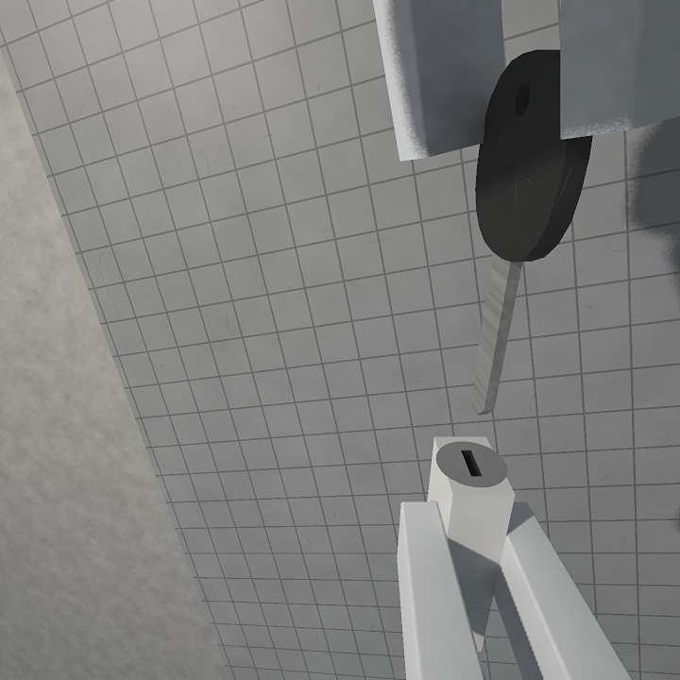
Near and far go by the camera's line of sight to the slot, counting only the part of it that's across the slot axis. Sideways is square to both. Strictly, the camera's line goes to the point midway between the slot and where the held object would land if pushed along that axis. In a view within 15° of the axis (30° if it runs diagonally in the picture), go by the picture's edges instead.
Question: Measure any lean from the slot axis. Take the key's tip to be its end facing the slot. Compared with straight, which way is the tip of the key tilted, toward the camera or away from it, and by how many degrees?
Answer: Away from the camera, 4.0°
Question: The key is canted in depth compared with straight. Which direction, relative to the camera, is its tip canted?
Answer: Away from the camera
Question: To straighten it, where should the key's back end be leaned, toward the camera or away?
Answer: It should be leaned away from the camera.
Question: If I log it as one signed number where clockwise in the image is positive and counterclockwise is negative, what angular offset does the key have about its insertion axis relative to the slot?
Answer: -4.2°
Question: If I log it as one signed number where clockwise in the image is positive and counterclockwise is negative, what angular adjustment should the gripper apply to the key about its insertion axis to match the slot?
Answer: 4.2°
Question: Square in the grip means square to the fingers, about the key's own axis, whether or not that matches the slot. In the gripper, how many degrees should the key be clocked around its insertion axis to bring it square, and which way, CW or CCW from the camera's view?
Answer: 23.6° CCW
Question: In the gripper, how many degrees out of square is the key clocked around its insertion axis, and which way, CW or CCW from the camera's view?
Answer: 23.6° CW
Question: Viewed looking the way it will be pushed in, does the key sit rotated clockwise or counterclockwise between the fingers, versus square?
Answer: clockwise
